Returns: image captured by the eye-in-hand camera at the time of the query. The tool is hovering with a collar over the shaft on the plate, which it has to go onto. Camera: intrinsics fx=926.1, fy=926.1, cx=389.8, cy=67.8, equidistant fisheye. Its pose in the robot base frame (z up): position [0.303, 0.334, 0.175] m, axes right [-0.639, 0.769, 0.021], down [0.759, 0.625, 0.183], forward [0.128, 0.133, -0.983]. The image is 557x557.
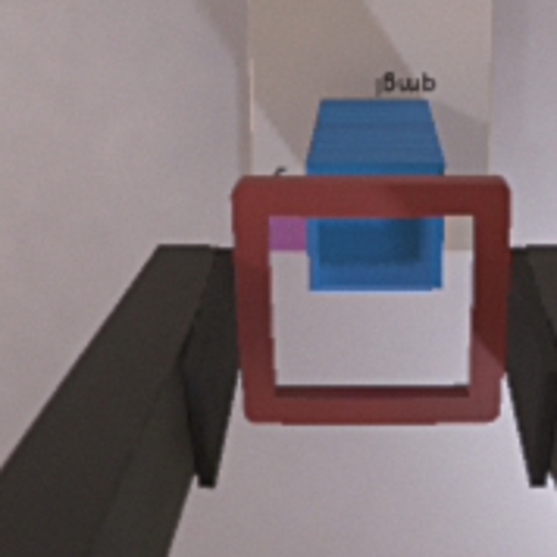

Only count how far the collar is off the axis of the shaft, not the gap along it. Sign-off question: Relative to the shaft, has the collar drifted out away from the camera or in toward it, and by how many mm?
Out away from the camera, 2.6 mm
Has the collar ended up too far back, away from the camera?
Yes
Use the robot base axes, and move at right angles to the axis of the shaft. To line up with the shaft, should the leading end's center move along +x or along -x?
-x
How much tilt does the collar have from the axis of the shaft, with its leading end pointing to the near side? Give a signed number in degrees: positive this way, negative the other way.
0
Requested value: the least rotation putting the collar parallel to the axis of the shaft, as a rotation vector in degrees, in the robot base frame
[0, 0, 0]
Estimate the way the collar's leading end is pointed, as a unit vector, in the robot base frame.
[0.00, 0.00, -1.00]
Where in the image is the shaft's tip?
(375, 232)
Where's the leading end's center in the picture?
(371, 300)
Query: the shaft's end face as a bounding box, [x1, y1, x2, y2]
[316, 177, 433, 284]
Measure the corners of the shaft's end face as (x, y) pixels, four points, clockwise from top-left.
(316, 177), (433, 177), (431, 284), (319, 284)
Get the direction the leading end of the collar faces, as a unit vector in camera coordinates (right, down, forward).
[-0.02, -0.18, 0.98]
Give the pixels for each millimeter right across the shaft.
6.0
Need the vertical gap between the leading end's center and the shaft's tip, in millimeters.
21.3 mm
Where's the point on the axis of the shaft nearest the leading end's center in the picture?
(376, 283)
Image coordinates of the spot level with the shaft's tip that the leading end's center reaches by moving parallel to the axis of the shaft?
(371, 246)
